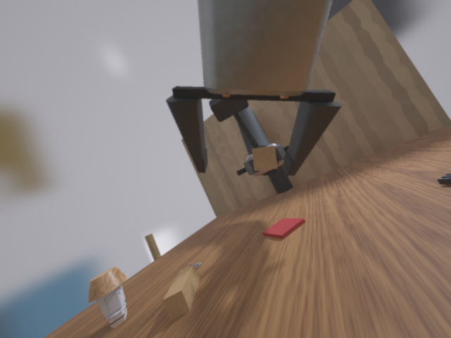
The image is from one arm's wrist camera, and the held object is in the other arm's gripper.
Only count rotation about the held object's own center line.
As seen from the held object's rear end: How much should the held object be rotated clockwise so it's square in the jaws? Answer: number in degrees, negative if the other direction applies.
+20
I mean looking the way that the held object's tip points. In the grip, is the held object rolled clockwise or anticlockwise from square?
anticlockwise
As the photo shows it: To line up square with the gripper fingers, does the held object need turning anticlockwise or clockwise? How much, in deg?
anticlockwise, 20°
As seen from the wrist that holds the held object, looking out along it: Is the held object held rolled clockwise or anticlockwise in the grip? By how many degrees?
anticlockwise, 20°
